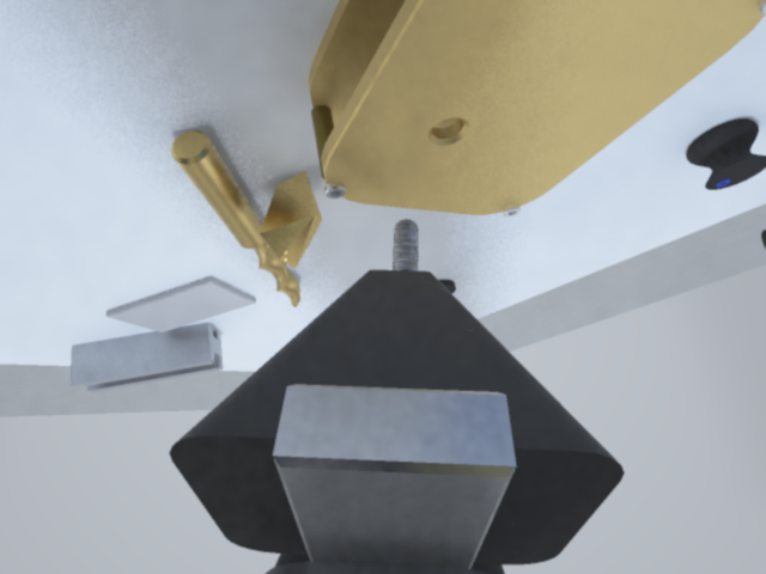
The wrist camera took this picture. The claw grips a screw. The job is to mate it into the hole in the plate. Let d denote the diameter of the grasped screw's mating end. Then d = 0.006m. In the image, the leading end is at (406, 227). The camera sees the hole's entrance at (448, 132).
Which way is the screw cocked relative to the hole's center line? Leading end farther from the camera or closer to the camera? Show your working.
If it were straight, the screw would be seen about 63° from end-on
It's seen about 39° from end-on
Its tail end leans 63 - 39 = 24° closer to the camera, so its leading end points farther from the camera
So: Farther
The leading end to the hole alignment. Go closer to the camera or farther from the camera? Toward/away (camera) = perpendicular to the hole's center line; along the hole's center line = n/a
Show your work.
Leading end at (406, 227), hole at (448, 132)
Gap along the axis ≈ 7.6 mm
Pushed straight in, it lands at (400, 201)
Its miss has a component of 53.0 px farther from the camera
Scale that way ≈ 2.41 px/mm
Offset = 53.0 / 2.41 = 22.0 mm
So: Closer
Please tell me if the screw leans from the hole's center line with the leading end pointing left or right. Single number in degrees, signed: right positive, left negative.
7
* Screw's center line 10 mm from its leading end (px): (405, 255)
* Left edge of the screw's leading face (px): (395, 229)
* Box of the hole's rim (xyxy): [433, 121, 464, 142]
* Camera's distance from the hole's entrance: 10.9 cm
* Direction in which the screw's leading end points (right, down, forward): [0.05, -0.72, 0.69]
